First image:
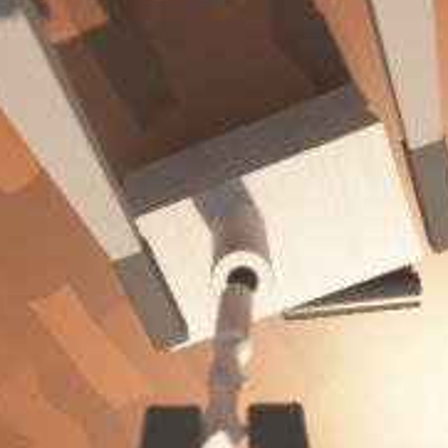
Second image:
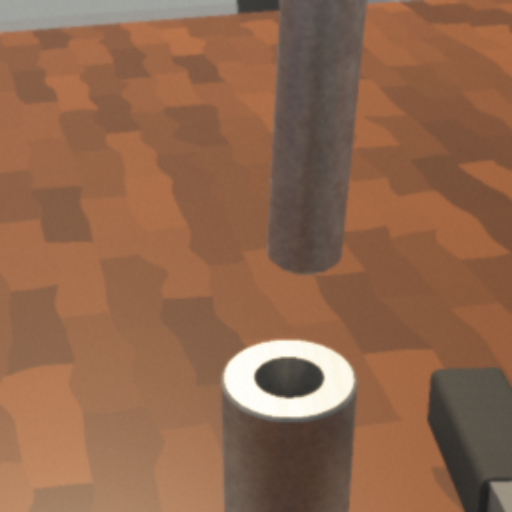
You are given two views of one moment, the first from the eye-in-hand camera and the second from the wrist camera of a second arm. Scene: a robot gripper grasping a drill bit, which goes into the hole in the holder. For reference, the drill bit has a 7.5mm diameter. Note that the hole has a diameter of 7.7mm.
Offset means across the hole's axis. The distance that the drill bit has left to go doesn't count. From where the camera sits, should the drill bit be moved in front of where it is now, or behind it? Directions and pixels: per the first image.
behind

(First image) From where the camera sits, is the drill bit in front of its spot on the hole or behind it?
in front

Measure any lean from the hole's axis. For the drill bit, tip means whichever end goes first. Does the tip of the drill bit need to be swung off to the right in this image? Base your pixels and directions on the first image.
No.

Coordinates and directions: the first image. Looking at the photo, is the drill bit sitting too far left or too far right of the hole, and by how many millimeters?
Too far left, 2 mm

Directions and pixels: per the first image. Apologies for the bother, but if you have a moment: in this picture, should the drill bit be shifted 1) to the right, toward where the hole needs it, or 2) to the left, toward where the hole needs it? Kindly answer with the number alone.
1

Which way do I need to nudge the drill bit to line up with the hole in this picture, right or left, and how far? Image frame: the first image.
Right, 2 mm
